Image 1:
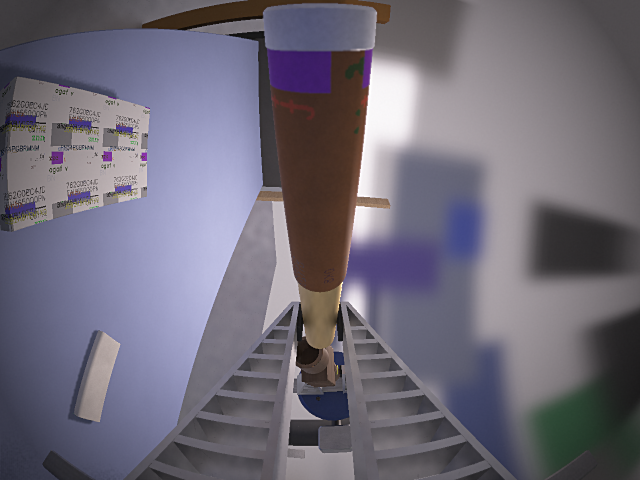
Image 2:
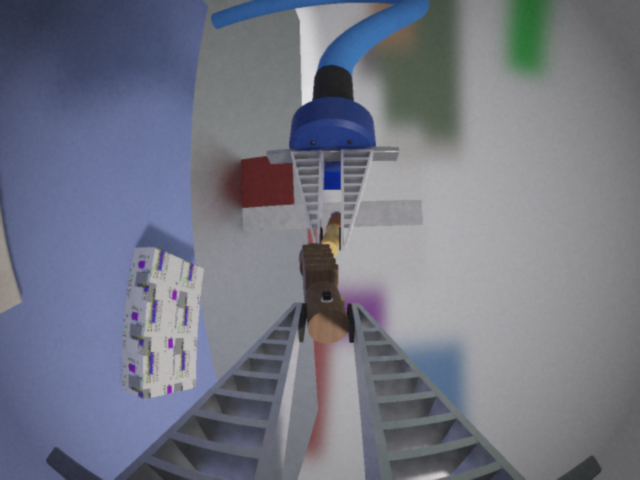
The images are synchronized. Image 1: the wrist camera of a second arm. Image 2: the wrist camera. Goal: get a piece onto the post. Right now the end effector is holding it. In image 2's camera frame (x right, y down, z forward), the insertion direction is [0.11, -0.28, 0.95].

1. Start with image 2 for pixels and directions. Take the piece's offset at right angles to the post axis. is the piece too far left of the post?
yes
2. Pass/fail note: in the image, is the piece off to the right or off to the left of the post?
Off to the left
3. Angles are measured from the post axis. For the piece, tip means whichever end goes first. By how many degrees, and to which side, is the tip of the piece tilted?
11.8° to the left
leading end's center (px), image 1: (305,351)
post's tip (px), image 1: (319,335)
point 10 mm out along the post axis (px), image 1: (319,341)
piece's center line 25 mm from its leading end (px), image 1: (315,360)
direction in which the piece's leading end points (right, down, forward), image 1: [-0.21, -0.61, -0.76]
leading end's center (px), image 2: (313,256)
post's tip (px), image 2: (328,250)
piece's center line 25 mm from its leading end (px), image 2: (317,272)
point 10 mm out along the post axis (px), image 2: (327,255)
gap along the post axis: 0.0212 m
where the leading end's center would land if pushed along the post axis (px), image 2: (317,246)
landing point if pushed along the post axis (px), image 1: (303,340)
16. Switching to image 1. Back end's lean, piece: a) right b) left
a
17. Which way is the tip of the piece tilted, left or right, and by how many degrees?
Left, 12.2 degrees
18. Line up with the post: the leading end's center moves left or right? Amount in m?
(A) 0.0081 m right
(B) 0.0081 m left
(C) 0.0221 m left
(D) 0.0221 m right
A
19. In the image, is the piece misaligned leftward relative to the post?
Yes
